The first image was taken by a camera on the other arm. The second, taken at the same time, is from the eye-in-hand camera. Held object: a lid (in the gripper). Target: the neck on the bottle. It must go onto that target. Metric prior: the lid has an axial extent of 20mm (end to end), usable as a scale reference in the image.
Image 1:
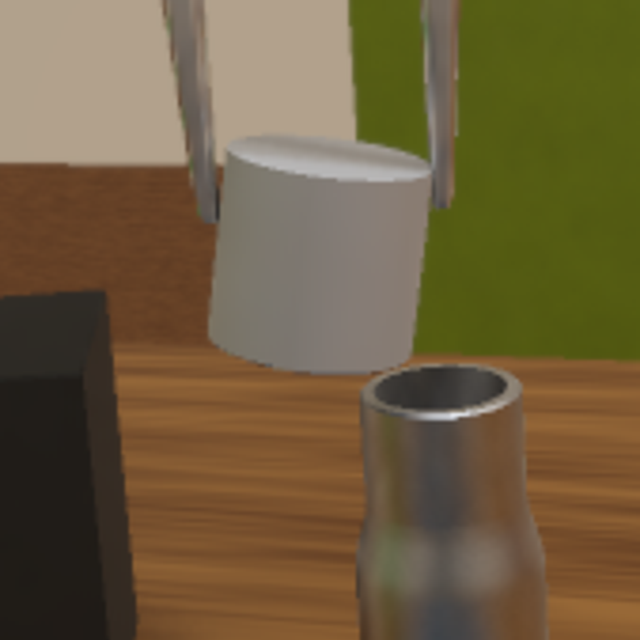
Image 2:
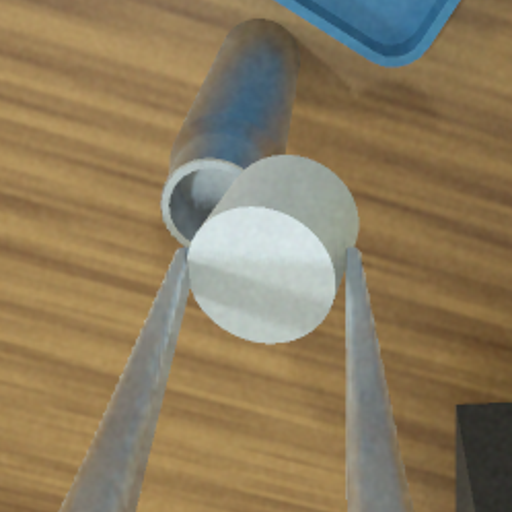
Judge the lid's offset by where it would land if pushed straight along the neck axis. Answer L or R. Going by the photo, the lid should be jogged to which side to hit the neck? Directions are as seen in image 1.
R
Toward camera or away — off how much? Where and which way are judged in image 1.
0.8 mm toward the camera.
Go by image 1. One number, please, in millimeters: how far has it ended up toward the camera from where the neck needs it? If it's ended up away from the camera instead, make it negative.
+0.8 mm
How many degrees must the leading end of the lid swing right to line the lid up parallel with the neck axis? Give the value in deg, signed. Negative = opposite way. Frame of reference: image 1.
10
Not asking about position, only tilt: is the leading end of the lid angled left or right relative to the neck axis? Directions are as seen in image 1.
left
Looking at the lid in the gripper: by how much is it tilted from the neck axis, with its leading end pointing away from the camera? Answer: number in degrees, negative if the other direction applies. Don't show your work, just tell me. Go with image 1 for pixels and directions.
-1
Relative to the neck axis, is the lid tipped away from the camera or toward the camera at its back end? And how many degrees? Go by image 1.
away, 1°
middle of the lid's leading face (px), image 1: (309, 343)
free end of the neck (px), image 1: (440, 387)
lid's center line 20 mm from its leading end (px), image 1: (330, 160)
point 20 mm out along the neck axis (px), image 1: (430, 207)
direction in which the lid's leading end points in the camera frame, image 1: [-0.11, 0.97, 0.21]
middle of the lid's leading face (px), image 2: (292, 218)
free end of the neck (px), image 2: (212, 209)
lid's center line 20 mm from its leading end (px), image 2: (261, 276)
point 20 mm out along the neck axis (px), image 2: (195, 262)
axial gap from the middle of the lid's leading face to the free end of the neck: 6.1 mm
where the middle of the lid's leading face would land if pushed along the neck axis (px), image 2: (294, 203)
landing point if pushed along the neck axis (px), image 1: (313, 398)
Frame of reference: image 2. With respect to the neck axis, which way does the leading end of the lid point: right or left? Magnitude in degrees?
right, 9°
